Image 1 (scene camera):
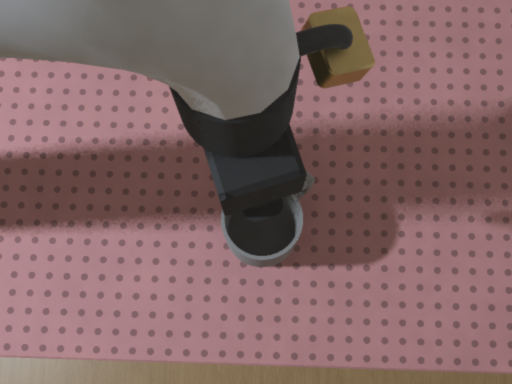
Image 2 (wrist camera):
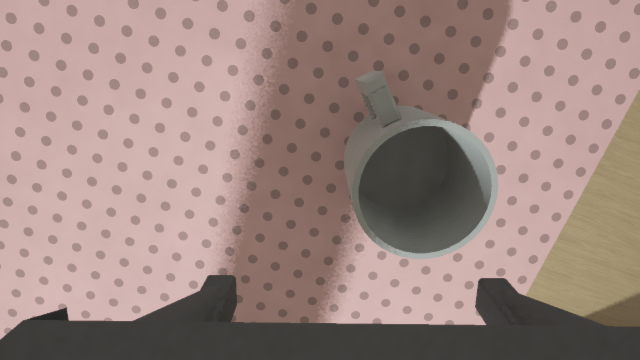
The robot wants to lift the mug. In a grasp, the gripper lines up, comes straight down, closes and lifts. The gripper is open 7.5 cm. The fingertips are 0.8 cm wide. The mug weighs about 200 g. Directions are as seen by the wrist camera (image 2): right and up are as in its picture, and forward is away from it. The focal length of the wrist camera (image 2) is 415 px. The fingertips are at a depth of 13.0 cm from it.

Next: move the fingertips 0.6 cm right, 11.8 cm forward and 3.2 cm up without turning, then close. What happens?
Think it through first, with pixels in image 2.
Open fingertips: [286, 184] and [411, 185]
Their height above the table: 5.6 cm
Way in: clear.
The fingers overlap it by 2.5 cm from their tips.
Width at the pads: 0.3 cm
Once gripped, the pads press on it head-on.
Weight: about 200 g
Center of mass: [403, 163], 3.5 cm horizontally from the middle of where it's gripped
The pads can hold that.
Answer: It's held firmly, and lifts cleanly.

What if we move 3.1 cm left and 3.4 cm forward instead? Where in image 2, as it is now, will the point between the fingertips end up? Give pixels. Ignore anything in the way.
[271, 268]

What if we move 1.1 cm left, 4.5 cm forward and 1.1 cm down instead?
[322, 288]
